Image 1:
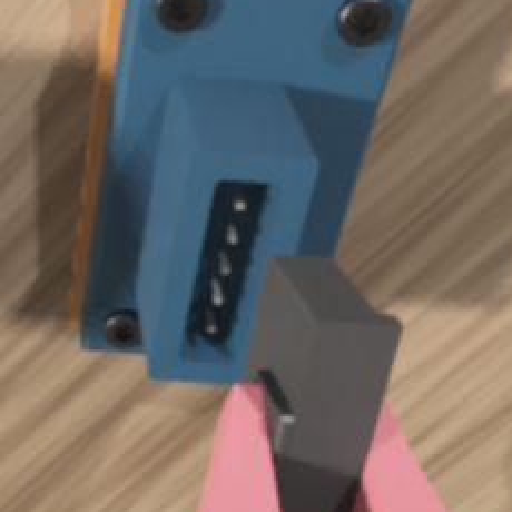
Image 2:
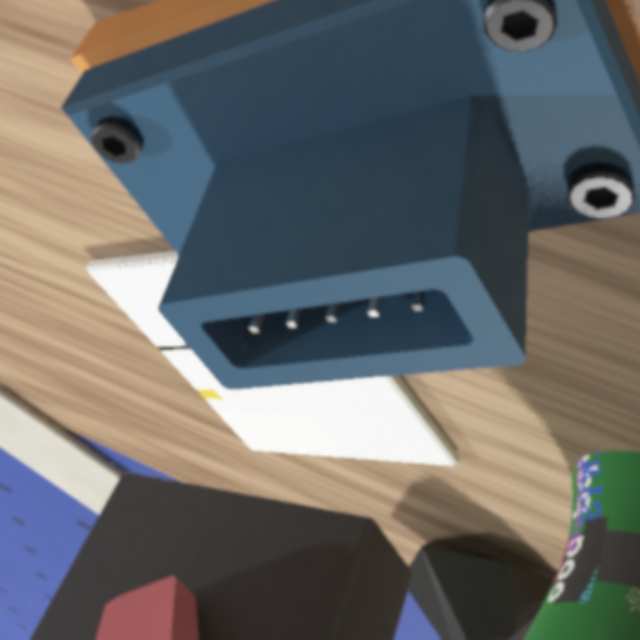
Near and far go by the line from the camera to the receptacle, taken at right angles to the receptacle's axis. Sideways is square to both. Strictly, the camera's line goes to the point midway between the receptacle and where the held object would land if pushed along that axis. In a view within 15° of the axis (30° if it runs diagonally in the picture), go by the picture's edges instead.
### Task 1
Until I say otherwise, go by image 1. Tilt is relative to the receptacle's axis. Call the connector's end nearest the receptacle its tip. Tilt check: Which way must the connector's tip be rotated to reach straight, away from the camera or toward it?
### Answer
The tip must be rotated 8° toward the camera.
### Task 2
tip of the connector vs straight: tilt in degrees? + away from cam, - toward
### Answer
+8°
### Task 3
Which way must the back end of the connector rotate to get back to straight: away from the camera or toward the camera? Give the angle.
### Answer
Away from the camera, 8°
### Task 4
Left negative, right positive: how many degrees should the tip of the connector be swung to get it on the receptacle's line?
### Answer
6°
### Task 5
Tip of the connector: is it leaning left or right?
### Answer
Left.
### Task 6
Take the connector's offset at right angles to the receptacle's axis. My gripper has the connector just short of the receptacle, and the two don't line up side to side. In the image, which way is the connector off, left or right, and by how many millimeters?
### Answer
Right, 2.5 mm
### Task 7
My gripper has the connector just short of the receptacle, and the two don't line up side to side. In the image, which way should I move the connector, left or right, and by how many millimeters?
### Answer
Left, 2.5 mm
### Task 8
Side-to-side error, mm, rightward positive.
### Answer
2.5 mm
